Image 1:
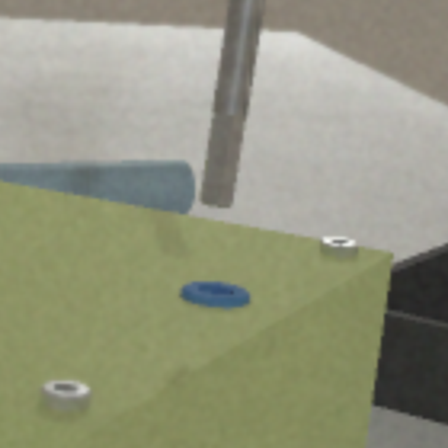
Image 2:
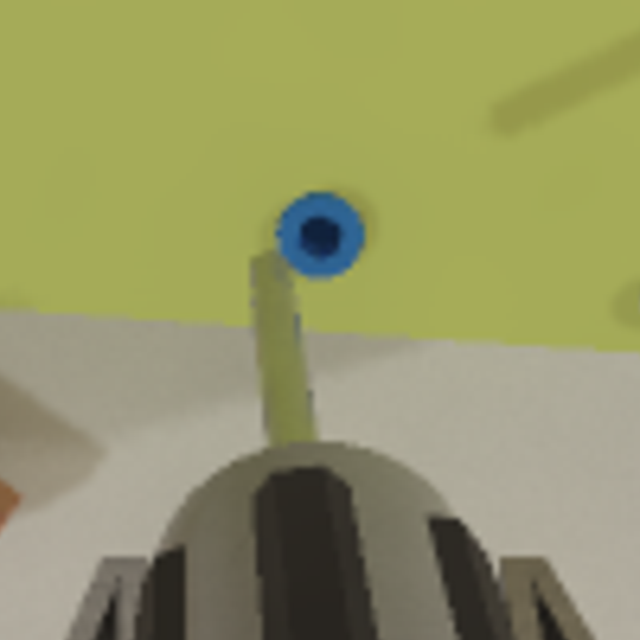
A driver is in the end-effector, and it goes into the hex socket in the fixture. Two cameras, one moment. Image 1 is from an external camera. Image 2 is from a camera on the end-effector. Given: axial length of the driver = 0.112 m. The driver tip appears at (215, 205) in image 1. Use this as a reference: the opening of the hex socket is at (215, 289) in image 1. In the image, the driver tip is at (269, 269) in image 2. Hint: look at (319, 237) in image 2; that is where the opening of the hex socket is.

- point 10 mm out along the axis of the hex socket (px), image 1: (225, 203)
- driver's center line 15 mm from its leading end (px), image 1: (236, 67)
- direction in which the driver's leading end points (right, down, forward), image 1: [-0.12, 0.96, 0.24]
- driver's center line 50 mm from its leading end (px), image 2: (296, 471)
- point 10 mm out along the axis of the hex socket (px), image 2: (313, 267)
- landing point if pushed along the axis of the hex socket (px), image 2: (278, 238)
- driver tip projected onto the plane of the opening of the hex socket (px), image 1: (205, 296)
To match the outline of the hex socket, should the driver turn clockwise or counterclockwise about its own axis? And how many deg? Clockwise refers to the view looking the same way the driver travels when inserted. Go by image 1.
Can't tell exactly from this view: somewhere between 32° clockwise and 3° counterclockwise. A closer look or another angle would help.
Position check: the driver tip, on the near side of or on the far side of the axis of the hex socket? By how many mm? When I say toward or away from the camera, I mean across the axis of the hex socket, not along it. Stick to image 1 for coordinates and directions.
near side, 3.6 mm
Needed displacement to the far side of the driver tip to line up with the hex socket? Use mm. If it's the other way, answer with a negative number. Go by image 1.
+3.6
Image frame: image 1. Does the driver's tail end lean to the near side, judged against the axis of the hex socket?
no
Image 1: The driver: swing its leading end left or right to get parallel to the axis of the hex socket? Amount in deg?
right, 3°
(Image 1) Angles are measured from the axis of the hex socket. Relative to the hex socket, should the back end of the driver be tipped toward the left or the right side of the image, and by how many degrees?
Toward the left side, 3 degrees
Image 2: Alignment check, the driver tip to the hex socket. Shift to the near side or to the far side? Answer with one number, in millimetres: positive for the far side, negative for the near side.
-1.0
